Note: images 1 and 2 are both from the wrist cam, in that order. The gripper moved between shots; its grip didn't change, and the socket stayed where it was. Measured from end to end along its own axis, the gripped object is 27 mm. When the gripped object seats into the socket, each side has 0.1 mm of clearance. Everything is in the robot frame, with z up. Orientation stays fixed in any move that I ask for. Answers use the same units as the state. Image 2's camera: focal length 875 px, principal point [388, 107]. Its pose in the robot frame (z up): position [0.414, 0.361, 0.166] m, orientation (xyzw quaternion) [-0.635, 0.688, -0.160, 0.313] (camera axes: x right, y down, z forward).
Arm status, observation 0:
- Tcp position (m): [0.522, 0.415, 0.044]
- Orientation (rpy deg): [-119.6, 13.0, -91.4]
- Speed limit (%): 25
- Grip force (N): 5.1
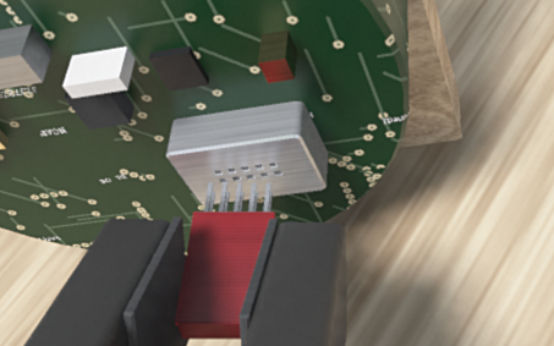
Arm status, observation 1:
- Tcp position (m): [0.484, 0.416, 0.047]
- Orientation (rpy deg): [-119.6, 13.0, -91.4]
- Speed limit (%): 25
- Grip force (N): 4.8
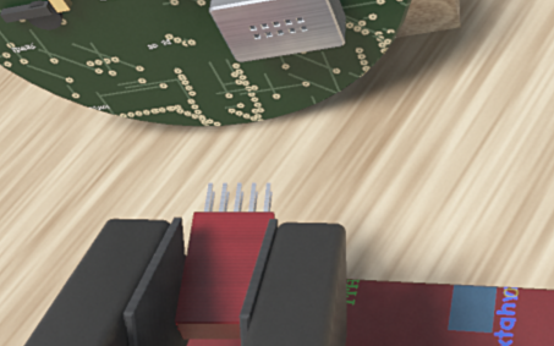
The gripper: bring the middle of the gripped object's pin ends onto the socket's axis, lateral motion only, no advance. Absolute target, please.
[0.484, 0.413, 0.046]

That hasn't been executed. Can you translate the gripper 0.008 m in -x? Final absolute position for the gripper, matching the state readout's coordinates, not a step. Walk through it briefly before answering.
Now at [0.484, 0.416, 0.047]
Move by [-0.008, 0.000, 0.000]
x: 0.484 - 0.008 = 0.476
y: 0.416 + 0.000 = 0.416
z: 0.047 + 0.000 = 0.047
Final answer: [0.476, 0.416, 0.047]
